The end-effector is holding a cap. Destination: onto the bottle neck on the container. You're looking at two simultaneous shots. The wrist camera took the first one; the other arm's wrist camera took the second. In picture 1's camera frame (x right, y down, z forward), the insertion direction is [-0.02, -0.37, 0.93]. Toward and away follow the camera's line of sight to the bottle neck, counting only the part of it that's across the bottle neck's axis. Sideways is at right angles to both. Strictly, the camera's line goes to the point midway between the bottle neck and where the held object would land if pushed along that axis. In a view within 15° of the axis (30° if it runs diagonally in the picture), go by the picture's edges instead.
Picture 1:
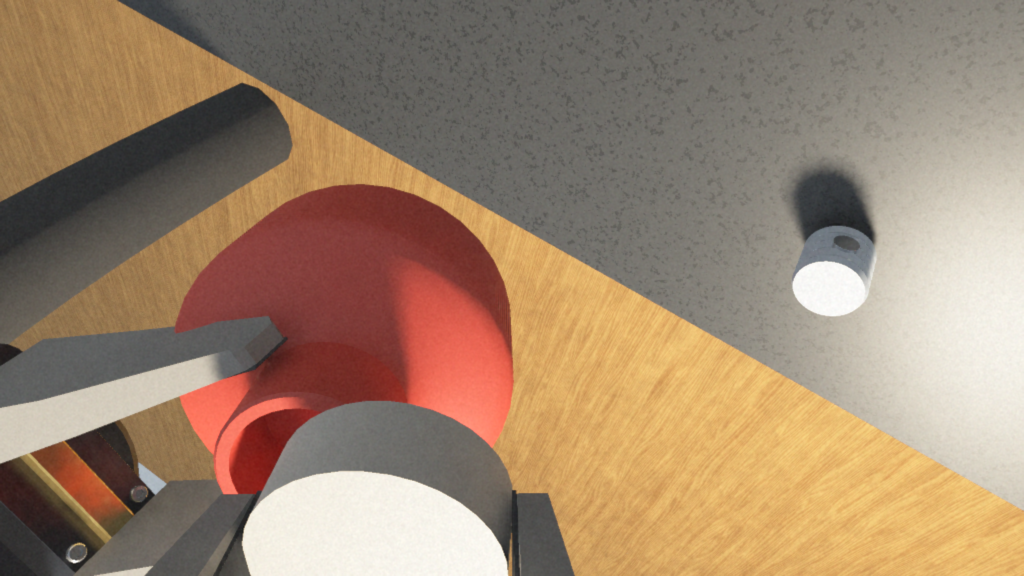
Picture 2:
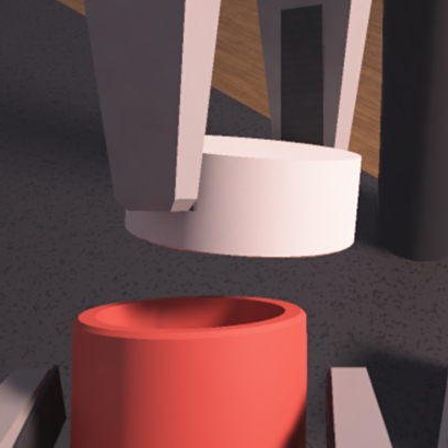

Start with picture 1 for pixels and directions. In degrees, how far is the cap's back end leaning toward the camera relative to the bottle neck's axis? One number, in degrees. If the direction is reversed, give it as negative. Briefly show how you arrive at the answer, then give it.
If it were straight, the cap would be seen about 39° from end-on
It's seen about 49° from end-on
Its back end leans 49 - 39 = 10° away from the camera, so its leading end points toward the camera
=> -10

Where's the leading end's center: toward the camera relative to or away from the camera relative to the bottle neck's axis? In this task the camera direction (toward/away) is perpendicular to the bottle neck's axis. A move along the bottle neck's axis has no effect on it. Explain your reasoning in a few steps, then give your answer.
Picture 1: leading end at (396, 491), bottle neck at (304, 472)
Picture 2: leading end at (240, 230), bottle neck at (192, 311)
Let g be the gap along the axis, d the offset away from picture 1's camera, and s the offset to the right in picture 1
s ≈ 15.5 mm
In picture 1 it looks -2.1 mm out along the axis: 0.64 g + 0.76 d - 0.07 s = -2.1
In picture 2 it looks 12.7 mm out along the axis: 0.99 g - 0.13 d + 0.09 s = 12.7
Solving: g = 10.1 mm, d = -9.9 mm
=> Toward

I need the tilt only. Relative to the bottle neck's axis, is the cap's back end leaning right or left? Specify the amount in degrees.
Left, 1°
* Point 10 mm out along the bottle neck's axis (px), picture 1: (287, 511)
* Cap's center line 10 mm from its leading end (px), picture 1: (382, 543)
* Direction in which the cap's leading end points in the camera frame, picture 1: [0.06, -0.50, 0.87]
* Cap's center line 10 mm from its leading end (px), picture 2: (245, 171)
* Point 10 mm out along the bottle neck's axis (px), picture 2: (193, 239)
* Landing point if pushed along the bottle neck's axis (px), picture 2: (240, 293)
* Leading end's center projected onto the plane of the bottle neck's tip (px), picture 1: (405, 452)

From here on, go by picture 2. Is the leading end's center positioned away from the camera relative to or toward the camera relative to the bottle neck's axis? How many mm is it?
Away, 16.9 mm

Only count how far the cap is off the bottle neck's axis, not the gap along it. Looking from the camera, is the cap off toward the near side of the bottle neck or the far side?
Far side

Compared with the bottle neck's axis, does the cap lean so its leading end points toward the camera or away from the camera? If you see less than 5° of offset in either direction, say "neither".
Away
